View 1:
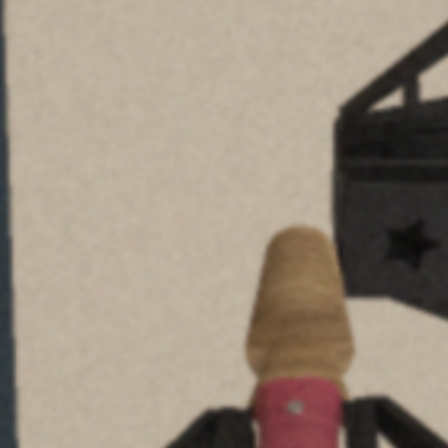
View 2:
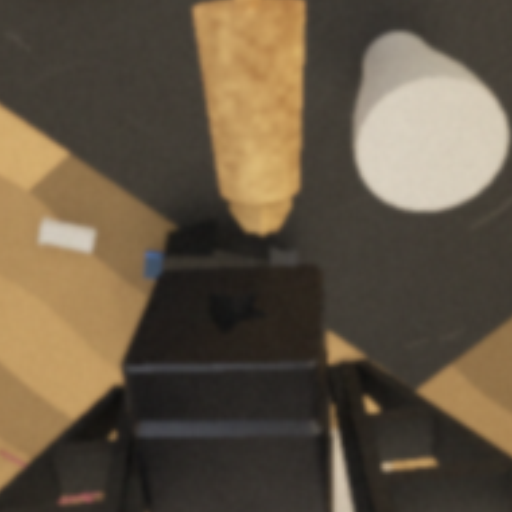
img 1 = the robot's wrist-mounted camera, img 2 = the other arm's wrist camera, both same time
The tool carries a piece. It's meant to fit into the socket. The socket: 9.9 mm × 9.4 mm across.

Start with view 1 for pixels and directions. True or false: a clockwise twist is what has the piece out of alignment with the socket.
False
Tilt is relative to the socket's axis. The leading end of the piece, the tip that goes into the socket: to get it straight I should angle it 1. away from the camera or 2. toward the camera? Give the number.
2
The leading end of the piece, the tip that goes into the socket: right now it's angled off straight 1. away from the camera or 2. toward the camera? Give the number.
1
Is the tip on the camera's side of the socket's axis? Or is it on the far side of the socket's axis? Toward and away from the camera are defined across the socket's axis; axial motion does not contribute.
camera's side
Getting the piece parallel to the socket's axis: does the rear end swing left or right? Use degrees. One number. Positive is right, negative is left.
1
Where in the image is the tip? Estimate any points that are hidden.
[300, 237]
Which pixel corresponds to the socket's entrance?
[409, 244]
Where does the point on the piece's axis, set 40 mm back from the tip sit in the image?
[299, 405]
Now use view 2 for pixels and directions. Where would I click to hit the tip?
[262, 228]
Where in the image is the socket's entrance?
[229, 310]
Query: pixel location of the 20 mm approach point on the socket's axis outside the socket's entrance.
[210, 145]
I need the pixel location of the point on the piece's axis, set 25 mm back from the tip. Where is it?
[250, 41]
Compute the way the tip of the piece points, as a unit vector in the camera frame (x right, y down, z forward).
[0.06, 0.93, 0.37]
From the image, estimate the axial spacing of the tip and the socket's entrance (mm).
2.0 mm
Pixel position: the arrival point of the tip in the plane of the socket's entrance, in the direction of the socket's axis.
[263, 242]
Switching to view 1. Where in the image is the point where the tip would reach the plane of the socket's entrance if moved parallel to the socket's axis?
[300, 230]
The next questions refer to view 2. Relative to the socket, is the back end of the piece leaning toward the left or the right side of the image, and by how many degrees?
Toward the right side, 2 degrees
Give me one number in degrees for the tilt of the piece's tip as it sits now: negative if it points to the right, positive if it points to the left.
+2°
